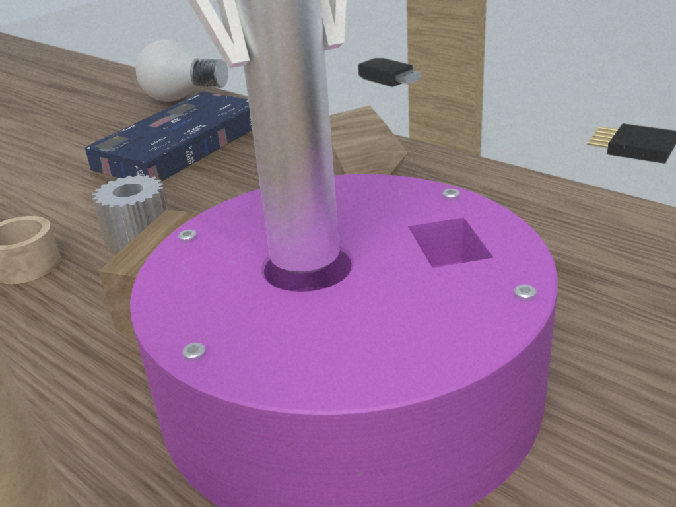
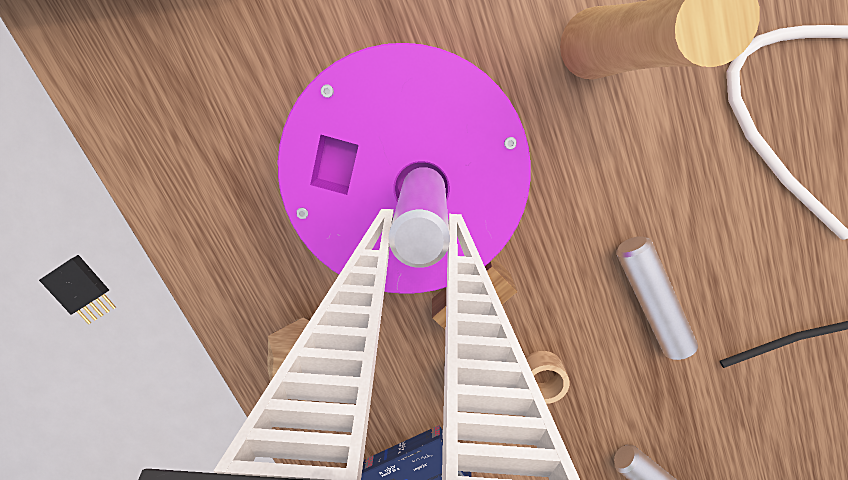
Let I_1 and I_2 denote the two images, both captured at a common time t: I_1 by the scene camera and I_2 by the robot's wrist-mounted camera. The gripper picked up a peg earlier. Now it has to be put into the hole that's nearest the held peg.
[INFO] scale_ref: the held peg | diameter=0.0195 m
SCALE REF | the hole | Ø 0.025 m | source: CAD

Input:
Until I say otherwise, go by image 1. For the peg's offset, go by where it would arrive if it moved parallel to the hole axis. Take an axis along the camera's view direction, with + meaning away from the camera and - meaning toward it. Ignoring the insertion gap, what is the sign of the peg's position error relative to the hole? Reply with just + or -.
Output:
-
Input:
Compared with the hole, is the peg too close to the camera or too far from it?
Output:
Too close
